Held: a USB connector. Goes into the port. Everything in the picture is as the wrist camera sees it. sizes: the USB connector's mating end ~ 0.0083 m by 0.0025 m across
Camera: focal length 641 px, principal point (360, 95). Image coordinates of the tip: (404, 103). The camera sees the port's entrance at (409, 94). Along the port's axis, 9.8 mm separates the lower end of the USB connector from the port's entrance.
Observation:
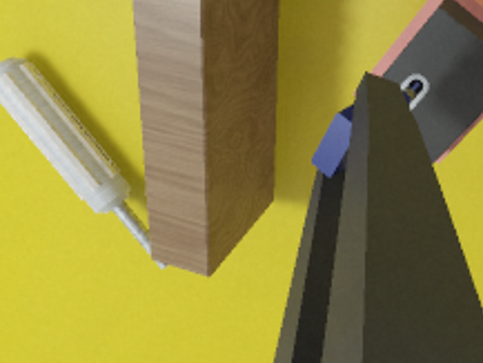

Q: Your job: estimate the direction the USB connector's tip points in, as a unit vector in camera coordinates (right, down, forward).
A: [0.51, -0.26, 0.82]
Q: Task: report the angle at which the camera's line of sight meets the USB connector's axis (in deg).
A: 32
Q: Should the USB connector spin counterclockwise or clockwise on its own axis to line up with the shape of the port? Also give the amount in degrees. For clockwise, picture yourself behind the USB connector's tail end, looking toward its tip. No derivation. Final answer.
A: 8° clockwise
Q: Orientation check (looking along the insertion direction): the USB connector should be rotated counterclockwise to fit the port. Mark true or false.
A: False
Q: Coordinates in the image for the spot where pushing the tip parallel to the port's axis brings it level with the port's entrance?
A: (415, 87)
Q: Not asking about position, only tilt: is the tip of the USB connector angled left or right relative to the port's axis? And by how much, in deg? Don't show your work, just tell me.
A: 13° right
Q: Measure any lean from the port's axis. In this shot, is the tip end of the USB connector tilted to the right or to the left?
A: It's tilted to the right.
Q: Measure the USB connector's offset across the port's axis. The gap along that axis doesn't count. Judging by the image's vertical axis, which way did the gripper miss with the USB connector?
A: Up
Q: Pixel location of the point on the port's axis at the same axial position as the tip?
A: (397, 111)
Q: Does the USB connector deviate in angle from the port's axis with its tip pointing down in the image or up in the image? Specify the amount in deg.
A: 5° down
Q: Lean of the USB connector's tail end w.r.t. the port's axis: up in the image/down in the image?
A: Up
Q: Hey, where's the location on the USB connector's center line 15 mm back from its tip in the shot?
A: (368, 125)
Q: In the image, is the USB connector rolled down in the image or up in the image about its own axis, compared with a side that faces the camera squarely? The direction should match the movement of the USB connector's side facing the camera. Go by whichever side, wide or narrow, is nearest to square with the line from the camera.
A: Up
